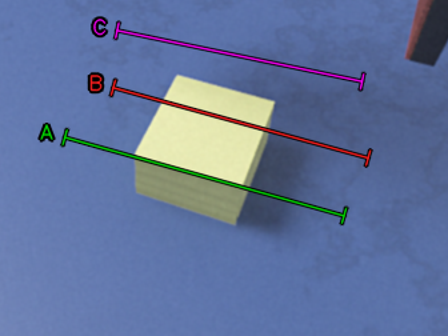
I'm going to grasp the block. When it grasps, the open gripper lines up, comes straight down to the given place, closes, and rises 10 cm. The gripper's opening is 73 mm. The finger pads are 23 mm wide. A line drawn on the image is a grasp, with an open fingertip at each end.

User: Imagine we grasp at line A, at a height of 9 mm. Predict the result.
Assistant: It's held firmly, and lifts cleanly.
